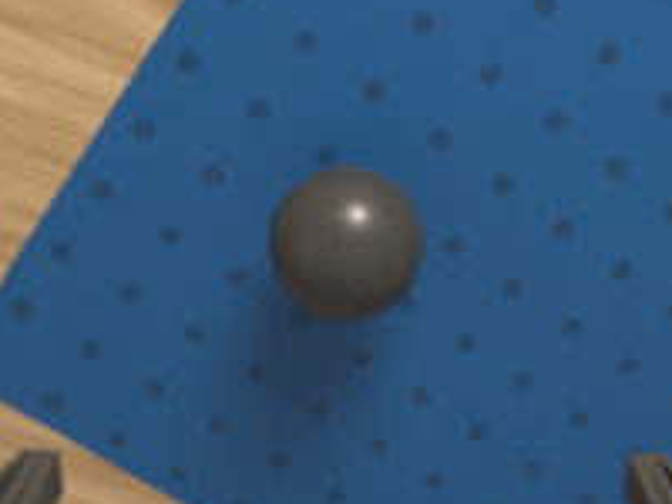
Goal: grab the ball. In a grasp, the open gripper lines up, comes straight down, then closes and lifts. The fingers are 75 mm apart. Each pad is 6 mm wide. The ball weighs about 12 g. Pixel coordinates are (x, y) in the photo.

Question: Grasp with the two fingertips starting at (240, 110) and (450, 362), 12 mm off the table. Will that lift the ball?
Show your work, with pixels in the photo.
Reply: Way in: clear.
The fingers overlap it by 21 mm from their tips.
Width at the pads: 33 mm
Once gripped, the pads press on it head-on.
Weight: about 12 g
Center of mass: (346, 244), 0 mm horizontally from the middle of where it's gripped
The pads can hold that.
Answer: Yes
